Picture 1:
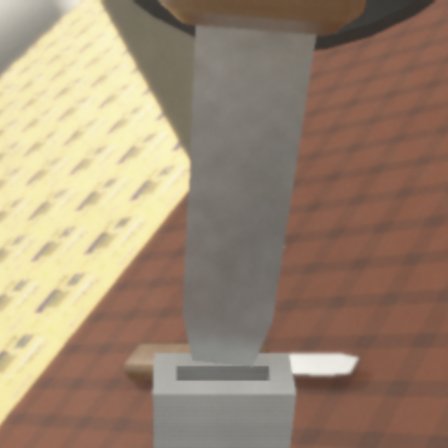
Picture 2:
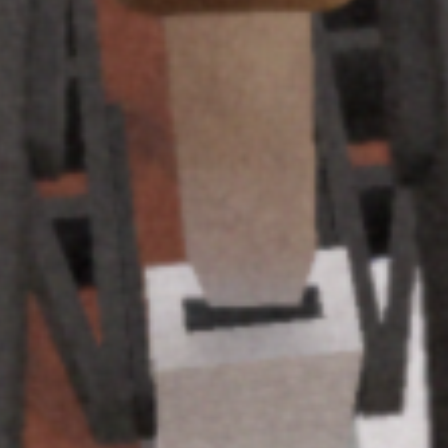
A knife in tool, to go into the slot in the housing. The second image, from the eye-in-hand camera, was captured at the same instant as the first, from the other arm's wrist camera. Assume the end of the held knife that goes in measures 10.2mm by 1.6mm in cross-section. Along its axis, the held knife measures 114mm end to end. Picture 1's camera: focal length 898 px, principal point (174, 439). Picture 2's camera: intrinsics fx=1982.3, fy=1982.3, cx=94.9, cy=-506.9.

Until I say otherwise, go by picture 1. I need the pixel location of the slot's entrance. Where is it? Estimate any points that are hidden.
(223, 373)
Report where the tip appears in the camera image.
(222, 361)
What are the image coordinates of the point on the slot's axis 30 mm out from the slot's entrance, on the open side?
(233, 133)
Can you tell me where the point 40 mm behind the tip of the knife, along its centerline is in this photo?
(255, 36)
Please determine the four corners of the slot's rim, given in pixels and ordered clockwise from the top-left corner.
(176, 366), (269, 366), (271, 380), (176, 380)
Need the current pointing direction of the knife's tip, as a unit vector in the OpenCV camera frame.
[-0.03, 0.64, 0.77]
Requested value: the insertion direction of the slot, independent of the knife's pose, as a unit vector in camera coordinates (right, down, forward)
[0.00, 0.75, 0.66]
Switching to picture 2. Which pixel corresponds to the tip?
(254, 301)
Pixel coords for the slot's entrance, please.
(252, 308)
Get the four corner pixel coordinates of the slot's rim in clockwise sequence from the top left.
(181, 297), (318, 283), (324, 318), (185, 332)
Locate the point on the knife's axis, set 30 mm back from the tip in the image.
(240, 79)
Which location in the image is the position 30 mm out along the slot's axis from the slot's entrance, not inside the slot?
(260, 150)
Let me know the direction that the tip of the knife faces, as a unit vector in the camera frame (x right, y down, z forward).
[0.08, 0.79, 0.61]
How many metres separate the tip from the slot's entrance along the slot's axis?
0.0017 m
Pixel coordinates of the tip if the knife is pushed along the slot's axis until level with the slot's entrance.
(253, 309)
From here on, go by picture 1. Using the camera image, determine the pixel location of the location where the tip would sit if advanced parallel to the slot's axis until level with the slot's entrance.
(222, 372)
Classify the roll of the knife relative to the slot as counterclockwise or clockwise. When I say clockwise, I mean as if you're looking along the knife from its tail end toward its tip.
Clockwise
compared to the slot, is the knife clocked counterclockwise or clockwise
clockwise
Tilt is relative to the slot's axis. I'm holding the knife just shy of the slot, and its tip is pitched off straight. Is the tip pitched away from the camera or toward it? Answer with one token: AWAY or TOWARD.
AWAY
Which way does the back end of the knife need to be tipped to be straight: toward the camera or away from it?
The back end needs to be tipped away from the camera.
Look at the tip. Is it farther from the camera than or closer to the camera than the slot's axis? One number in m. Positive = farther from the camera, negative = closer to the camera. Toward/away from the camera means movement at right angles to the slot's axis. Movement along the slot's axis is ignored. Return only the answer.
+0.0001
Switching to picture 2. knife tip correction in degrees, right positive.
-3
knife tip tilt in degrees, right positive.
3
